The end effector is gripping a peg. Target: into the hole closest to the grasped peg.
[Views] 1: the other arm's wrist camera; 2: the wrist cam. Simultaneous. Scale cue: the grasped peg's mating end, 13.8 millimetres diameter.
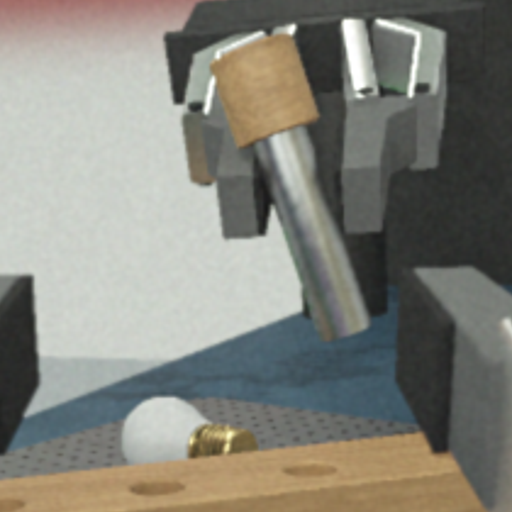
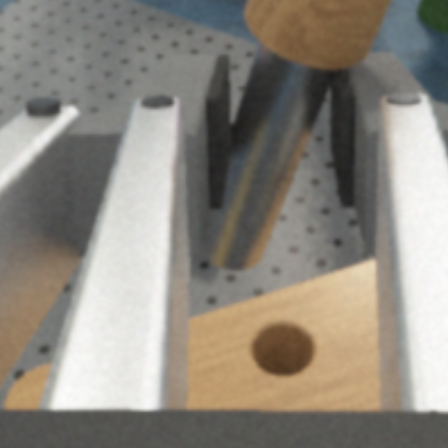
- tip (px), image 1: (346, 332)
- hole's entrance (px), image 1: (311, 468)
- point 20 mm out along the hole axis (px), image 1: (307, 394)
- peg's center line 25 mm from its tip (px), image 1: (314, 239)
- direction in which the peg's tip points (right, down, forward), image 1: [0.34, 0.93, 0.13]
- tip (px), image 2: (230, 243)
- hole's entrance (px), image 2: (282, 348)
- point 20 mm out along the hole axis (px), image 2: (282, 290)
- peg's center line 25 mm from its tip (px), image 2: (263, 152)
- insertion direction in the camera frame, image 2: [0.04, 0.75, 0.66]
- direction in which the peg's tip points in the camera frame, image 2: [-0.25, 0.73, 0.63]
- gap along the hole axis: 35.7 mm
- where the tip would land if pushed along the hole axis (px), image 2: (237, 352)
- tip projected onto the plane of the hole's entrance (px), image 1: (350, 467)
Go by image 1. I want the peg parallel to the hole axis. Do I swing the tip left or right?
left
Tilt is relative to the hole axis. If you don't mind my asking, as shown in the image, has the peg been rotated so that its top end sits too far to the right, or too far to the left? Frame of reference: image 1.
Its top end sits 16° too far to the left.
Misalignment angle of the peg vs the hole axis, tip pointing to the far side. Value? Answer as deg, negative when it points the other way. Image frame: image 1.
-1
